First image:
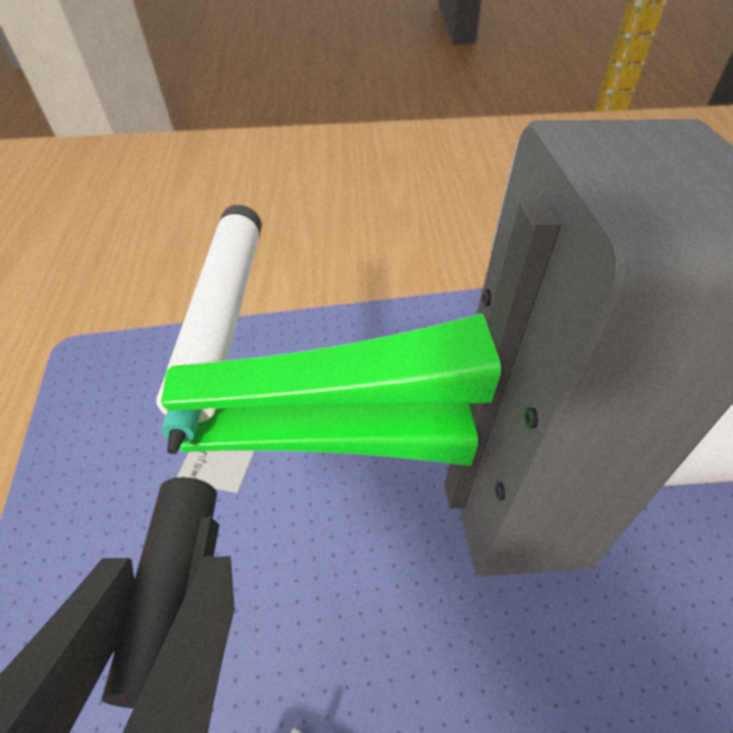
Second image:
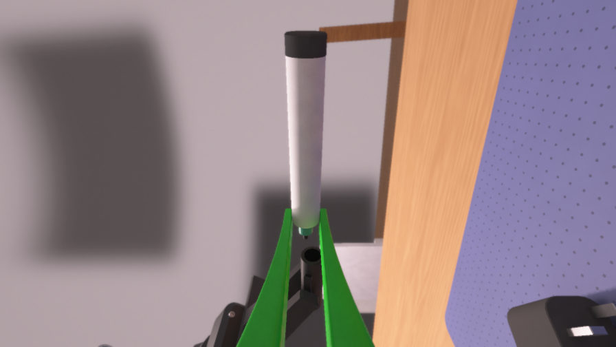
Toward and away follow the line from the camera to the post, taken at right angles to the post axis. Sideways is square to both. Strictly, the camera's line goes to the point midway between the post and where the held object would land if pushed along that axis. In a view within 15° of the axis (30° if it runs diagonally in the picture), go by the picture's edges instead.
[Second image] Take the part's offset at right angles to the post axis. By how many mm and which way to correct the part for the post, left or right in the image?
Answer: 4 mm left
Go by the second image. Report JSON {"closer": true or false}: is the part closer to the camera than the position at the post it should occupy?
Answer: {"closer": true}
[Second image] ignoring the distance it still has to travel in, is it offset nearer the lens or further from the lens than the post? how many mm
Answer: nearer the lens, 5 mm
